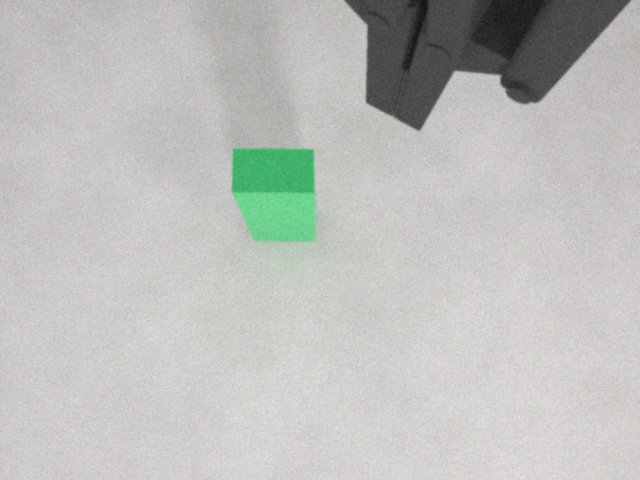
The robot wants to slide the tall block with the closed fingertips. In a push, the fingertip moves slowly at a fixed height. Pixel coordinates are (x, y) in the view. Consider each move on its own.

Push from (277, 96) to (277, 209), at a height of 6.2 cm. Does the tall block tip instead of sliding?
Yes

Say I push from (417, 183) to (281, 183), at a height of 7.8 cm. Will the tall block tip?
Yes.
